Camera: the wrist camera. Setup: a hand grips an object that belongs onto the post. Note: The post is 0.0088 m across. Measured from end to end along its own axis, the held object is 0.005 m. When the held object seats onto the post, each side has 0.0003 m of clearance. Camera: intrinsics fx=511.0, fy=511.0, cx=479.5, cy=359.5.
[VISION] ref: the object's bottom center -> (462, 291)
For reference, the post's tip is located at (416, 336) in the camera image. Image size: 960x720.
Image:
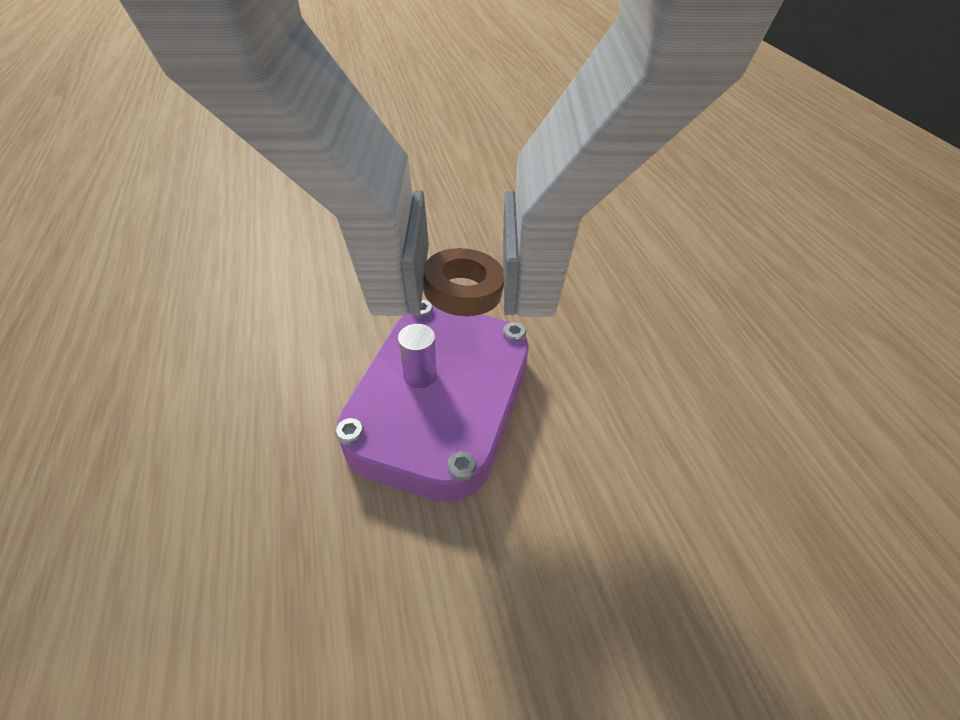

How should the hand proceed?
Tilt the object's rear end 5° to the left and 2° nearer to the camera, pivoting on its bottom. Shift the object 11.1 mm to the left and 2.0 mm further from the camera. Then guide it straight on.

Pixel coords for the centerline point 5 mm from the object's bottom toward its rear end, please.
(464, 272)

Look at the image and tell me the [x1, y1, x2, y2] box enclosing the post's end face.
[398, 323, 434, 349]

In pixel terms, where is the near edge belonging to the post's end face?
(416, 349)

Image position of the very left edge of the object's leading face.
(423, 289)

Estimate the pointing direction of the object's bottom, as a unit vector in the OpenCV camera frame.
[-0.11, 0.69, 0.72]

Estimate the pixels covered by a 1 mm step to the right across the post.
4.1

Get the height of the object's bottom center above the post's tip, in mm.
15.7

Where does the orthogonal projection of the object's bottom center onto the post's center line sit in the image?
(411, 287)

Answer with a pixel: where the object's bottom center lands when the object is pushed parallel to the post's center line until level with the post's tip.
(462, 340)

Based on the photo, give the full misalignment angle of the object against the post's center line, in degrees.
6
